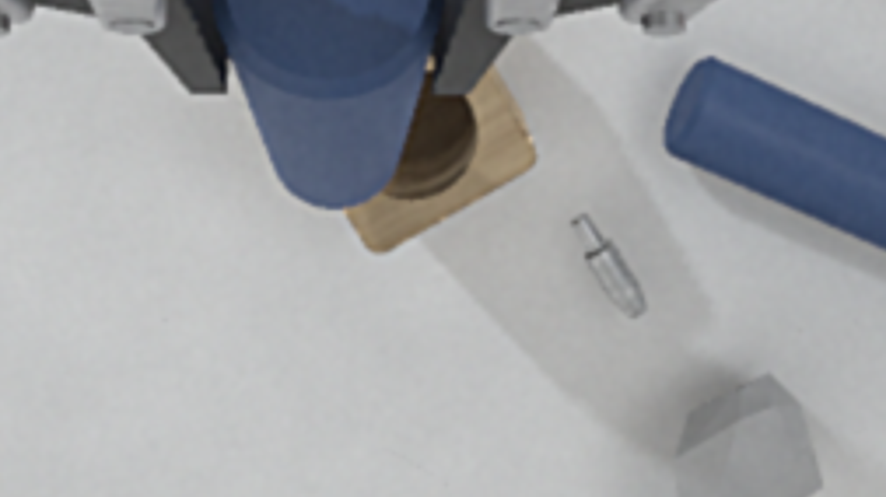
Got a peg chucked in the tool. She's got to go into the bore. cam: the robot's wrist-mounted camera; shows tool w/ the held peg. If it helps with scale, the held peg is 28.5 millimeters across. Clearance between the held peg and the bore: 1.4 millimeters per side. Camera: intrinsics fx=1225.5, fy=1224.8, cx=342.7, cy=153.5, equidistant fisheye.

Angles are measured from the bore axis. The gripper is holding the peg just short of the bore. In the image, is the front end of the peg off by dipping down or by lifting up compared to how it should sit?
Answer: down
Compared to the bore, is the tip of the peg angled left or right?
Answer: Left.
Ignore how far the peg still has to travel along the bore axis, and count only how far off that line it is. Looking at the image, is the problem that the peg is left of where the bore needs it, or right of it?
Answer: It's left of it.
